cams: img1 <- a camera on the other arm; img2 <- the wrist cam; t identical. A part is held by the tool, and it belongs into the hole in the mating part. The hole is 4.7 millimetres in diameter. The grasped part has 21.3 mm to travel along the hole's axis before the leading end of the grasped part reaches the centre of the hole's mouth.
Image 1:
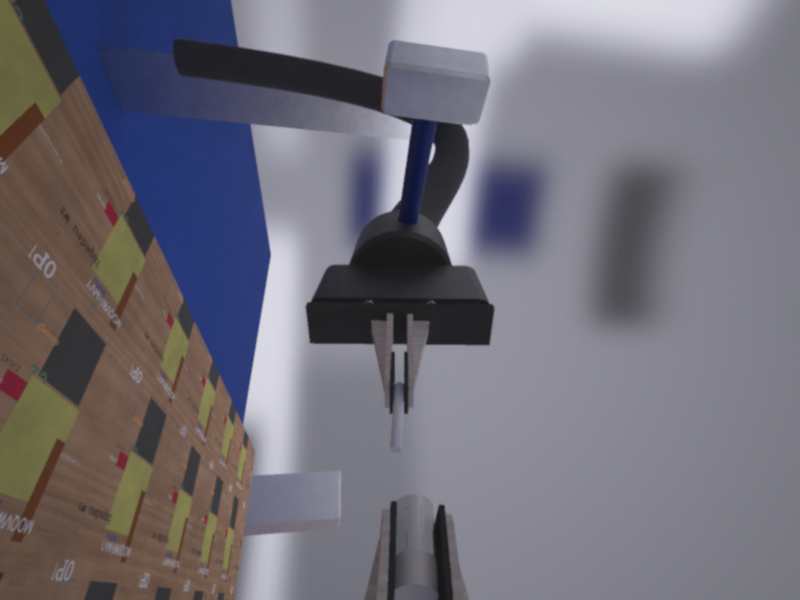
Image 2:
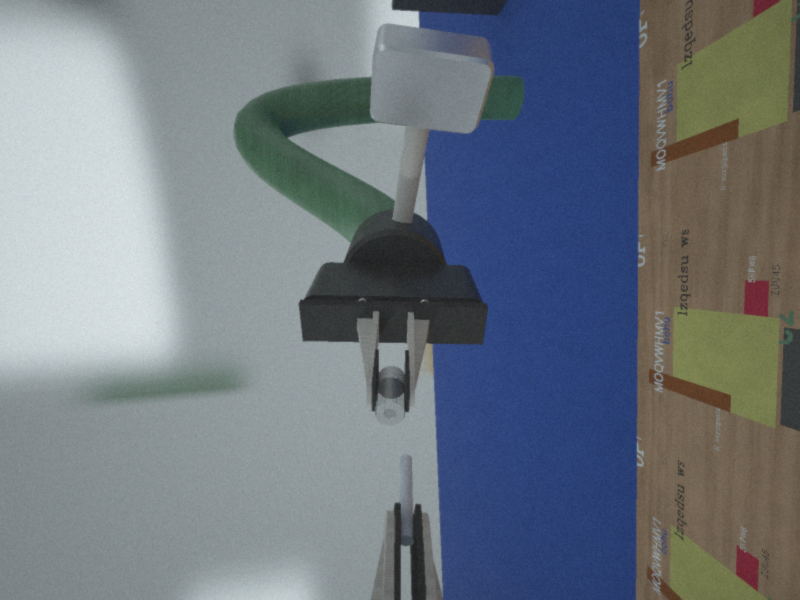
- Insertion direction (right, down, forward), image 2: [0.00, -0.45, 0.89]
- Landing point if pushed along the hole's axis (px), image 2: [405, 415]
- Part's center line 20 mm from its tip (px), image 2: [406, 508]
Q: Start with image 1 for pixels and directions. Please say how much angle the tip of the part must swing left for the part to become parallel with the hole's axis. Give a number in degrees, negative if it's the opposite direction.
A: -1
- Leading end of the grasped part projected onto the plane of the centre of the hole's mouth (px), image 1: [394, 506]
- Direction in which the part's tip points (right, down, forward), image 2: [0.01, -0.36, 0.93]
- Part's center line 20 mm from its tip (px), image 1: [398, 405]
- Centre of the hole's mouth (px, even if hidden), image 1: [413, 506]
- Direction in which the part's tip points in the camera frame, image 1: [-0.04, 0.58, -0.82]
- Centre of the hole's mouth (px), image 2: [390, 414]
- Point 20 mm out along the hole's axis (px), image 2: [388, 454]
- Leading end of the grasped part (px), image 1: [395, 449]
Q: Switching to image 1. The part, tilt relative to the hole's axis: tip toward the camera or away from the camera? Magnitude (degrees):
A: Away, 6°
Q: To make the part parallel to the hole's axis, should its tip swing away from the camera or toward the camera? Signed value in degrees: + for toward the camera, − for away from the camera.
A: 6
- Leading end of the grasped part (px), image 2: [406, 459]
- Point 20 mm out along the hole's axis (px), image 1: [413, 452]
